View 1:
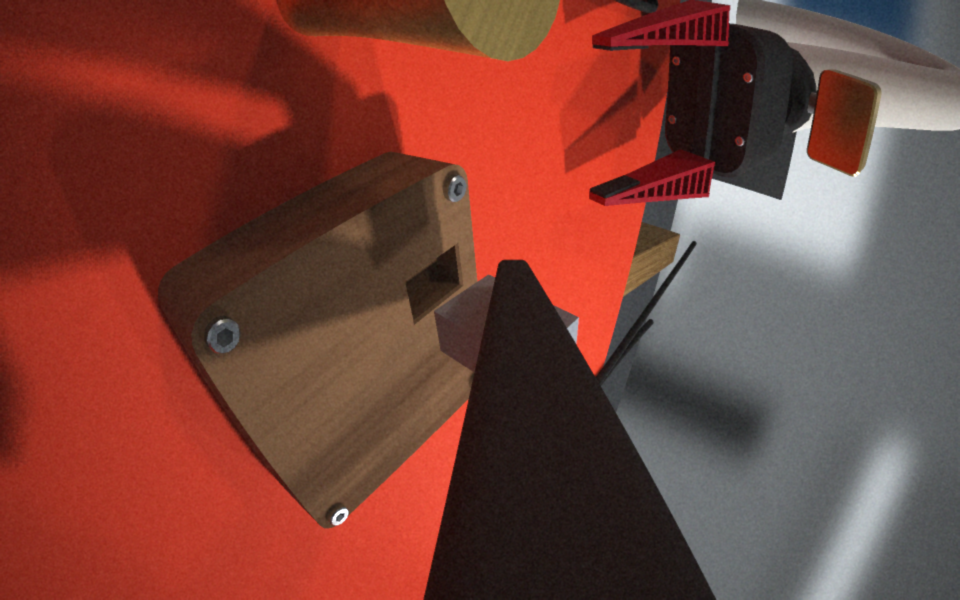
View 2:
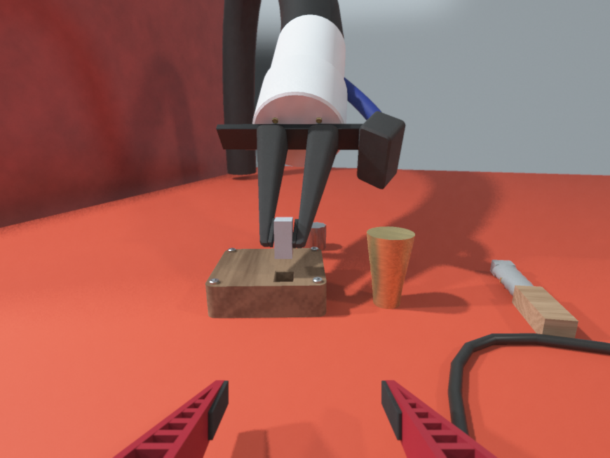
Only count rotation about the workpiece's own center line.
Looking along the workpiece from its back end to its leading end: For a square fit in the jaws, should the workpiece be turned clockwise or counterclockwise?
Clockwise

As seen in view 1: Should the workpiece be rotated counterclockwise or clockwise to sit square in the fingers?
Clockwise

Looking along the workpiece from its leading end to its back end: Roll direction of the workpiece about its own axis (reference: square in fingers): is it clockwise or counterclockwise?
Clockwise
